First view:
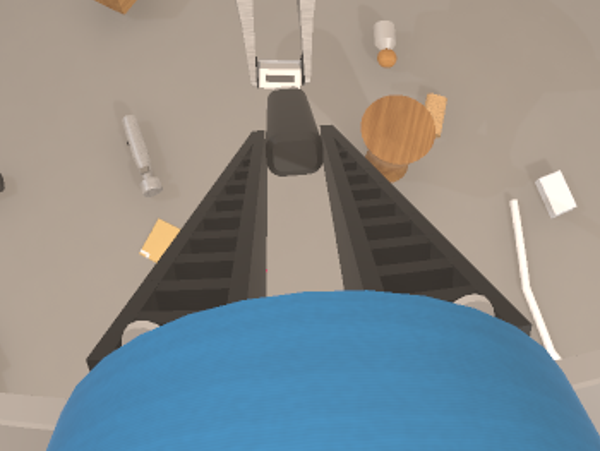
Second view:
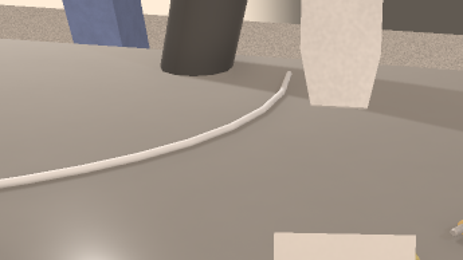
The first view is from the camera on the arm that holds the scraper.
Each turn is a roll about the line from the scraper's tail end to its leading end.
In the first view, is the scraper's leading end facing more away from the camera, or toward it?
away
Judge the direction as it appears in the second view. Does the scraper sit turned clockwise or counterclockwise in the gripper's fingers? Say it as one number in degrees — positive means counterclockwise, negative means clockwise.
0
